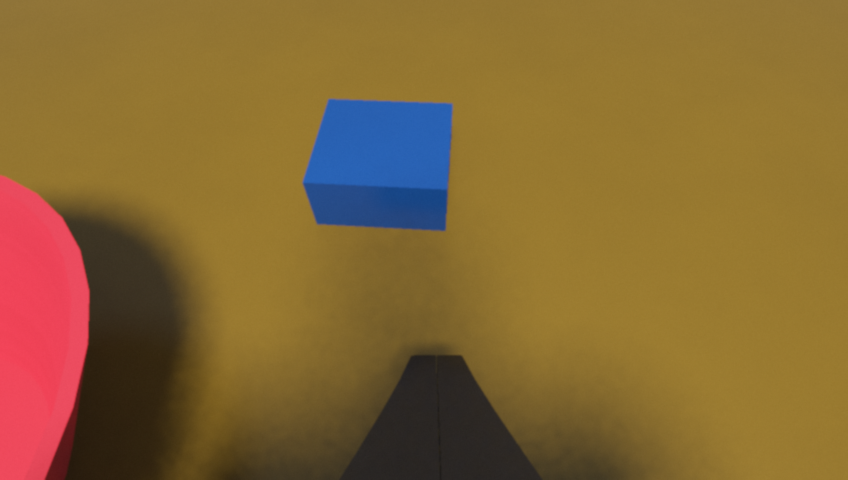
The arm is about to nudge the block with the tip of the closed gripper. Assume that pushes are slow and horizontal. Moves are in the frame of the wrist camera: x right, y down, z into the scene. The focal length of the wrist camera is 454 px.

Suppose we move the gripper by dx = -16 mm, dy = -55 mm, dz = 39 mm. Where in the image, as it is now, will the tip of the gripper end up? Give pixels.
(389, 180)

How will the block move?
It slides along with almost no turn.
